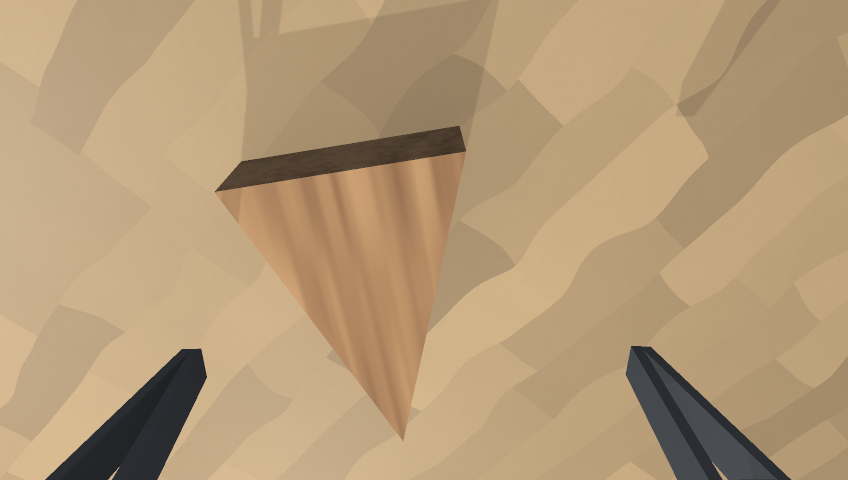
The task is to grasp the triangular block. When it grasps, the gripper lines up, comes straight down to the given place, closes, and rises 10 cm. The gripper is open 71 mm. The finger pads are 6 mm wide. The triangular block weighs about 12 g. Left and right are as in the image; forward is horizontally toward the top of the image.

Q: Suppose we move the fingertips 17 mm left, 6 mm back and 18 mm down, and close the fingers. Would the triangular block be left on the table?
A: No.

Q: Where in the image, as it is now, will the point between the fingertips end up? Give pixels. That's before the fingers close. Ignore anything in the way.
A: (334, 329)
